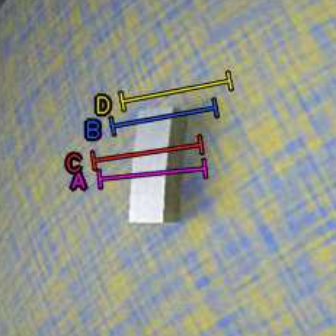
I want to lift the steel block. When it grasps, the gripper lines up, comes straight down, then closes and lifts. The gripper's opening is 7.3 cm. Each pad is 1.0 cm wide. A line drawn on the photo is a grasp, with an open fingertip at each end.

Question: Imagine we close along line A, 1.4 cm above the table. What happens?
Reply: It's held firmly, and lifts cleanly.
